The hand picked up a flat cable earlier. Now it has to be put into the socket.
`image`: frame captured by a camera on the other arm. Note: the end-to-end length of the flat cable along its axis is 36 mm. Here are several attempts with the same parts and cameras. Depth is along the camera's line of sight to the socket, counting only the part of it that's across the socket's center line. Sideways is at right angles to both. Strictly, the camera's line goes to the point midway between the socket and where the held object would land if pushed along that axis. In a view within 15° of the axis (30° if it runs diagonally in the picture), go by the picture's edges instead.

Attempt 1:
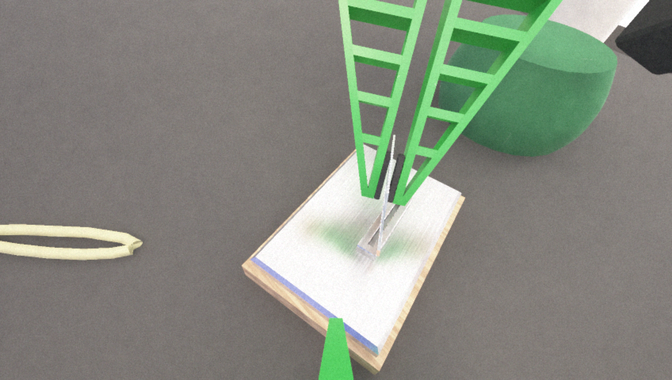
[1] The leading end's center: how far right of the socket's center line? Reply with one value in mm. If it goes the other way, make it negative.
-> -1

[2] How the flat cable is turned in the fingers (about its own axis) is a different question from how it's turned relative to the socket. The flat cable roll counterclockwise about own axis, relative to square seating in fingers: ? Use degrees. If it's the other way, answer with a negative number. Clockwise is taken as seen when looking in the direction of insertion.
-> 0
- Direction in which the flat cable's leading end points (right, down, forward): [0.03, 0.68, 0.73]

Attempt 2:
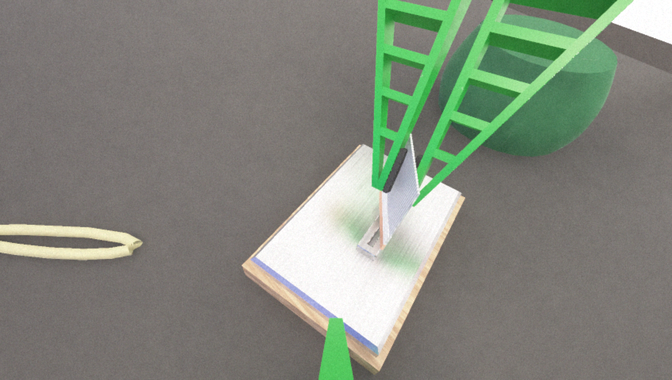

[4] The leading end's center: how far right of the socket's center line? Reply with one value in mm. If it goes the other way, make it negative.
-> -3

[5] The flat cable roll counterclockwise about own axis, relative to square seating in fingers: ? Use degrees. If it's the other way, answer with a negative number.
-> 30
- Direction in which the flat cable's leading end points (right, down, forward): [-0.20, 0.63, 0.75]

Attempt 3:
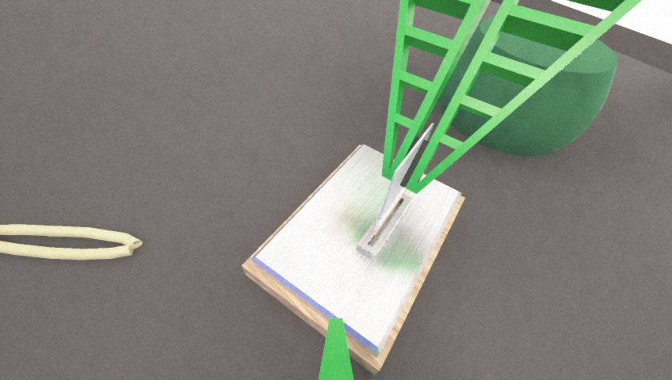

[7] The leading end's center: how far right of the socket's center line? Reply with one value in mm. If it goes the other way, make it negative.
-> 0

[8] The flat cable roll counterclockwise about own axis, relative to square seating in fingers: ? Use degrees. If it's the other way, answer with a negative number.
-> 0
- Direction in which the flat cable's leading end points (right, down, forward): [-0.07, 0.63, 0.77]

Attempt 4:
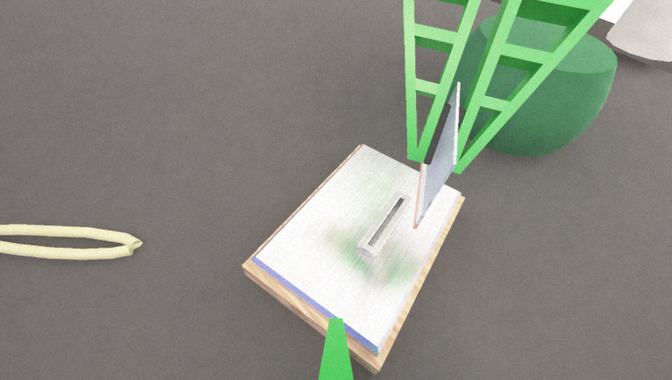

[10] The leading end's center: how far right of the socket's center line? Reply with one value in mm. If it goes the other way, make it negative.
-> 7

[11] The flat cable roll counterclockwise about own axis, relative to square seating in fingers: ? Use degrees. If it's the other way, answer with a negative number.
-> 6
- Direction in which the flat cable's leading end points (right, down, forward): [-0.02, 0.52, 0.85]

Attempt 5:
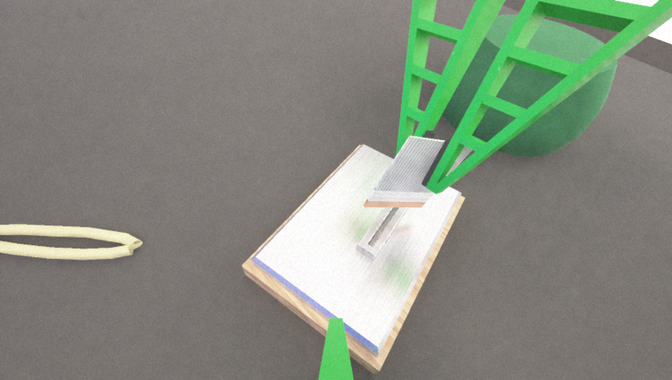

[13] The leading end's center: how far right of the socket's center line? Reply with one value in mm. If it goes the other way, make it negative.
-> 0

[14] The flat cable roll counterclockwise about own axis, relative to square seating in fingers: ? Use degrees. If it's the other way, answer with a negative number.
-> -23
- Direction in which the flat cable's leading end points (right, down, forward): [-0.34, 0.65, 0.68]

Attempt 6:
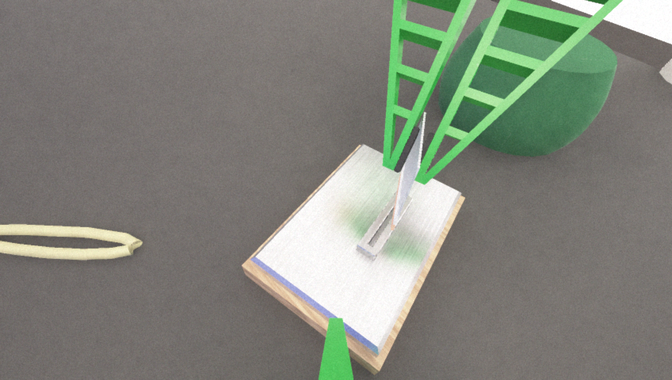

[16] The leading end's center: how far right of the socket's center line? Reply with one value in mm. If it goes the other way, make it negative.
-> 1

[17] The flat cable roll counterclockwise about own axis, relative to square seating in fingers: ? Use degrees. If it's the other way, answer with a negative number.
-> 16
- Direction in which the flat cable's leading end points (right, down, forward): [-0.07, 0.63, 0.77]

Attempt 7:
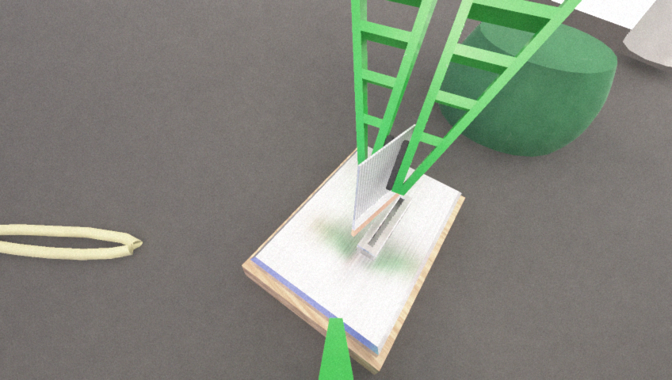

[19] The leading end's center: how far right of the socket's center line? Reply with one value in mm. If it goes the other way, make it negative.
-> -5

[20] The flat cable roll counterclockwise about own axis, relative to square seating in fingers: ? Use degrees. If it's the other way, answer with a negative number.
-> -20
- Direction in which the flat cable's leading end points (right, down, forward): [-0.01, 0.68, 0.73]

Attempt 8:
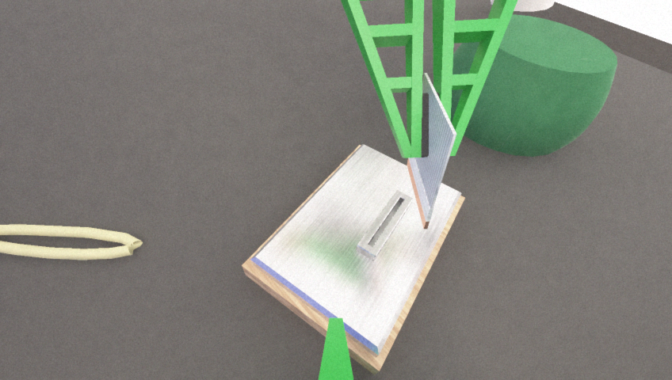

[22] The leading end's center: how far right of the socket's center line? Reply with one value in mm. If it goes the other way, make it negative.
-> 6

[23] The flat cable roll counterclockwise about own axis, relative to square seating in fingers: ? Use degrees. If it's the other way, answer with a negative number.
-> 0
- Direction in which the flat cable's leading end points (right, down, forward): [0.05, 0.68, 0.73]
